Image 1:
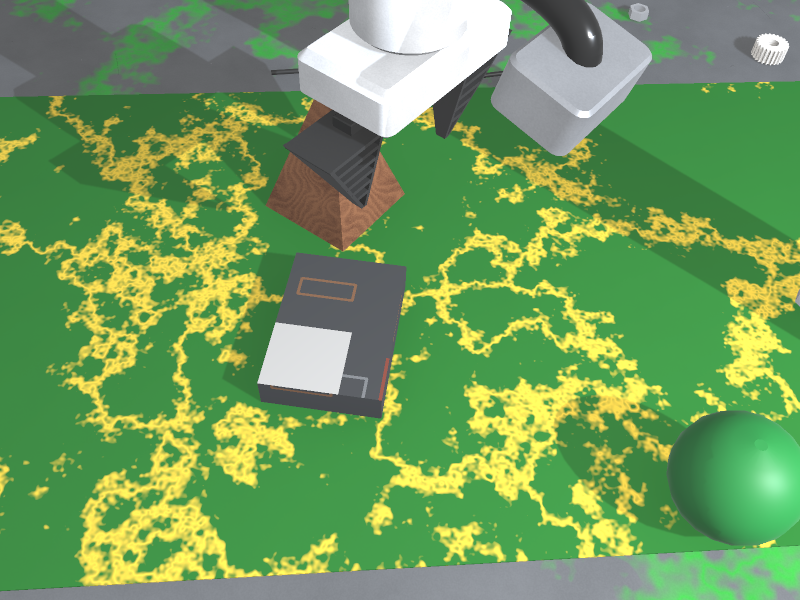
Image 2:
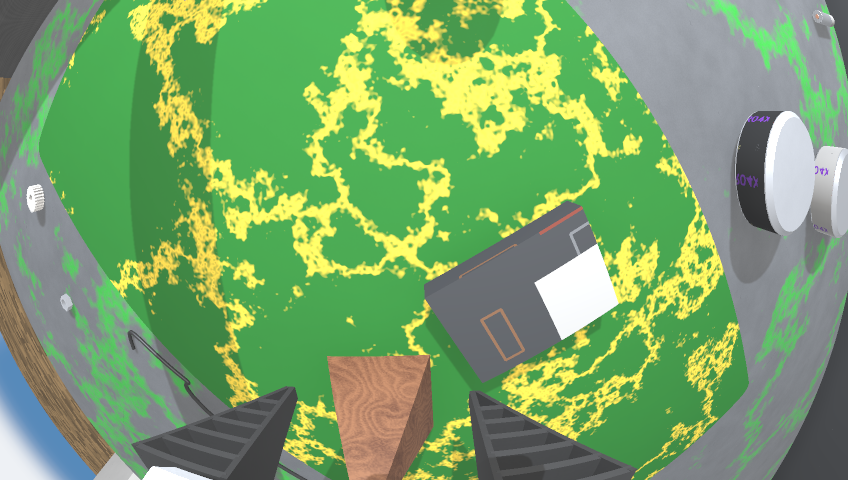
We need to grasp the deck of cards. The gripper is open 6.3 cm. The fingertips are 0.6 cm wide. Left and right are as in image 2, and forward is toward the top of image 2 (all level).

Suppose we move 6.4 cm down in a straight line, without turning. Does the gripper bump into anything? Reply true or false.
true
